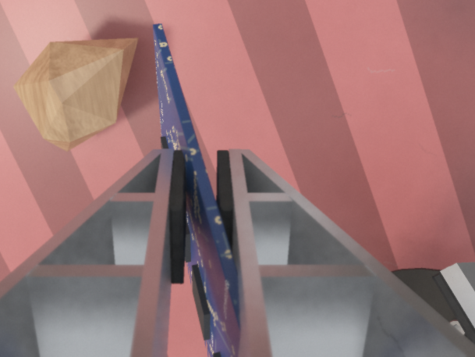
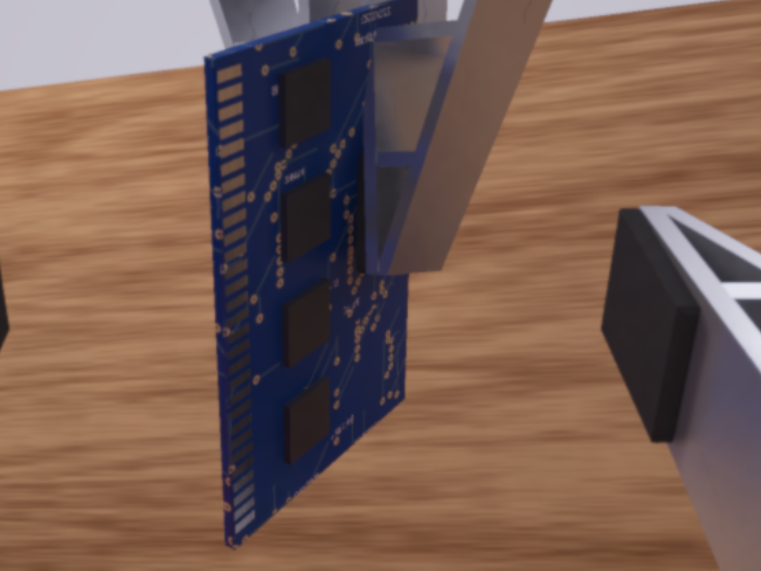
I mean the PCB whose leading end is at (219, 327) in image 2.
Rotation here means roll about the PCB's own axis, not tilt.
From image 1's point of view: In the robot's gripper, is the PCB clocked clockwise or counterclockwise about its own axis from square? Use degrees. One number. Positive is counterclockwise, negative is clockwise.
12.8
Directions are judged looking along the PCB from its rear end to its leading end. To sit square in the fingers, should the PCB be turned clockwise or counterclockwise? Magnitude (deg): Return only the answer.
Clockwise, 12.8°
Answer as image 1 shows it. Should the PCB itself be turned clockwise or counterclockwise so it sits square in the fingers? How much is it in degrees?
Clockwise, 12.8°
